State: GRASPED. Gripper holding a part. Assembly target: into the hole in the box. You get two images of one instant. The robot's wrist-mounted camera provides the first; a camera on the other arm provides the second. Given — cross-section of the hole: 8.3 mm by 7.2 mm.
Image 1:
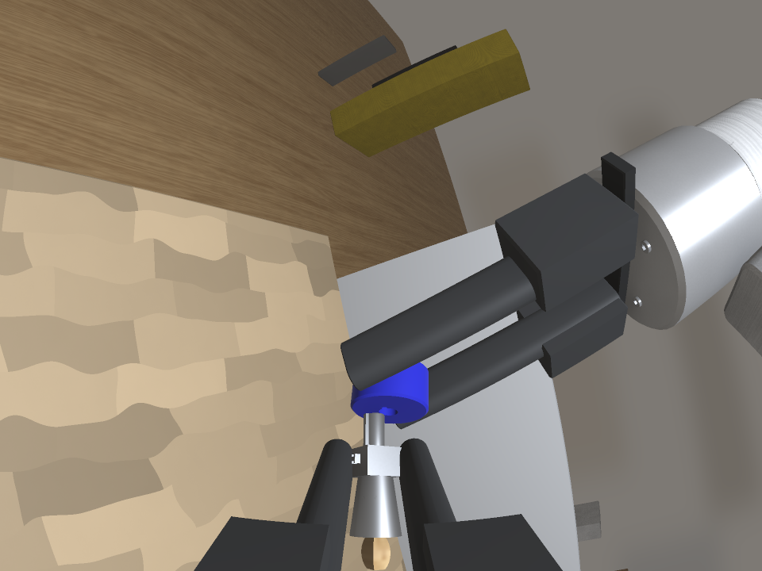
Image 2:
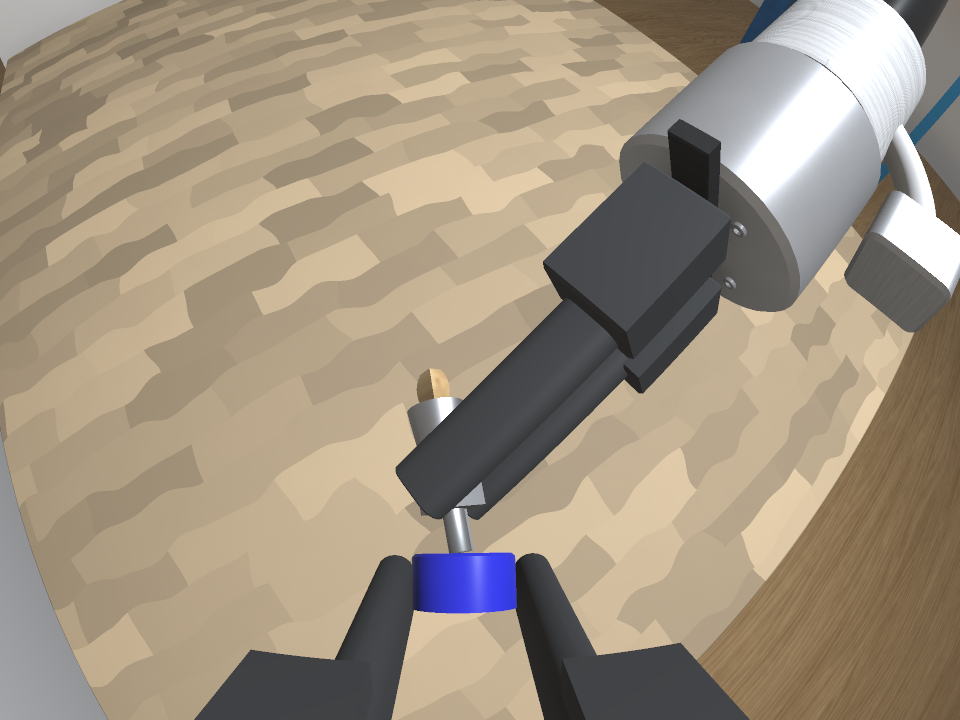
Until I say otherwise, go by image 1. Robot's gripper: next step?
Tilt the part's back end 4 degrees left and 8 degrees closer to the camera, pivoting on its tip. Turn it 37 degrees clockwise, as seen from its back end. Shift the part 4.9 mm right and 2.2 mm closer to the camera. Then push it straight in.
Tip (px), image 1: (375, 414)
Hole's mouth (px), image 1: (388, 411)
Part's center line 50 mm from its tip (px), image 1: (375, 545)
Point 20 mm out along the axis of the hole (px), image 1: (385, 462)
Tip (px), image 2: (460, 552)
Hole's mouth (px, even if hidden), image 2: (460, 554)
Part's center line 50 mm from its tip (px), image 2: (434, 398)
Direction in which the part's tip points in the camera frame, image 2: [0.18, 0.90, -0.39]
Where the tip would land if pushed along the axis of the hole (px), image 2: (460, 554)
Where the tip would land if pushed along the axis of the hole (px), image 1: (375, 413)
